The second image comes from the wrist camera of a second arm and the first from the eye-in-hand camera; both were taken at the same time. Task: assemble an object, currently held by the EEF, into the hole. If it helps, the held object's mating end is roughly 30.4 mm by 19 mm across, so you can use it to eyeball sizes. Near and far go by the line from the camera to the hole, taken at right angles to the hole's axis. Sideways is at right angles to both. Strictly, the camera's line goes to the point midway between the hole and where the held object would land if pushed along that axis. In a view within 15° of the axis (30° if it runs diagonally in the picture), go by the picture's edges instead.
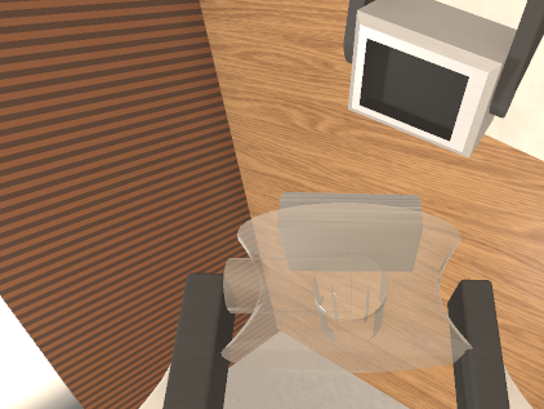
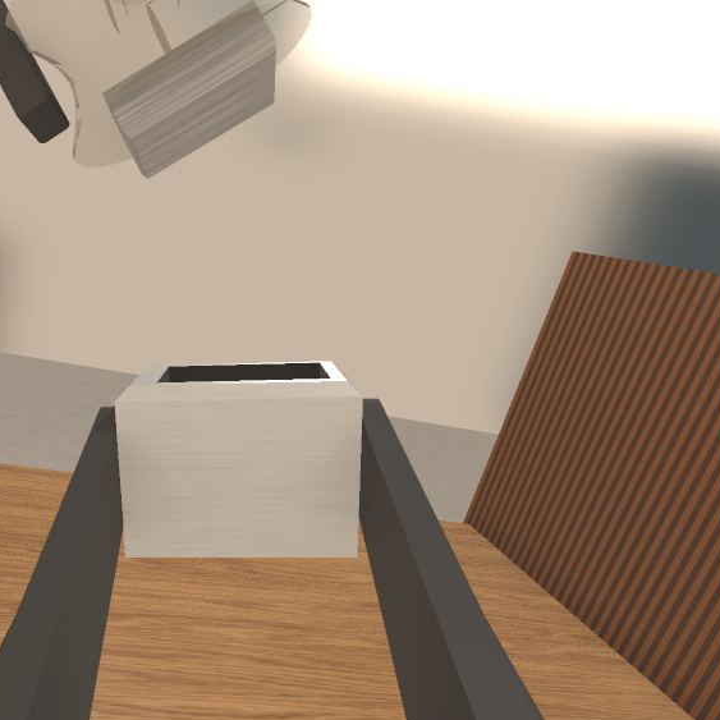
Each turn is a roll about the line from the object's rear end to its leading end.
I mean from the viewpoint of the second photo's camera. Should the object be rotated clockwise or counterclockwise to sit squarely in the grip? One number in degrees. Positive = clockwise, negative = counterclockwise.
-3
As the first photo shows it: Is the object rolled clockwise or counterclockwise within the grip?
counterclockwise
